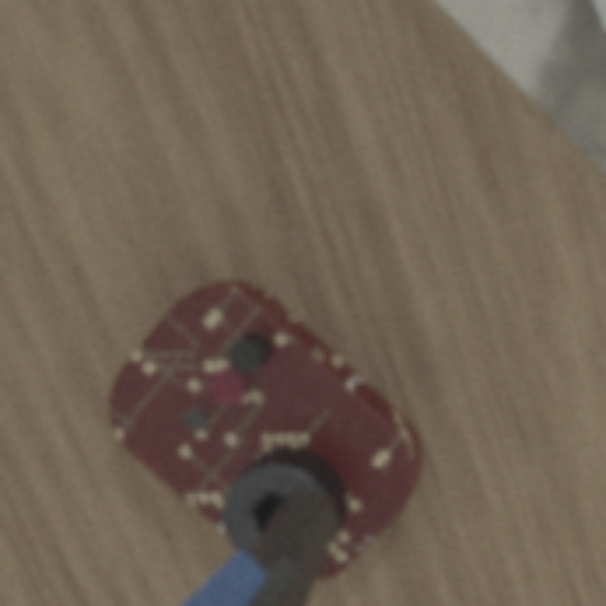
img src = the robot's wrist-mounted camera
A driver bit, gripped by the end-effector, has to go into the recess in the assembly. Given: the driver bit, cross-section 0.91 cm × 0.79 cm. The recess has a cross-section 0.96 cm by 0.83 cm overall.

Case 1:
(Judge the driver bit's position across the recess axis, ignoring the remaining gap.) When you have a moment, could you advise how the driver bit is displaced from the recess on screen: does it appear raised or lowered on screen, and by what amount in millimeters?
Raised, 11.1 mm
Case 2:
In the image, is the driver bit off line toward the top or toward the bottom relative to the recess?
Toward the top
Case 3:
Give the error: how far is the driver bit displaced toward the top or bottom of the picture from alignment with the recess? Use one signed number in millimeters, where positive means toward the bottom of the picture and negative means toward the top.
-11.1 mm
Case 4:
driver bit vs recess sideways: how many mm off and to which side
13.0 mm, right
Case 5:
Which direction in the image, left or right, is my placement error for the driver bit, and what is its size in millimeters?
Right, 13.0 mm
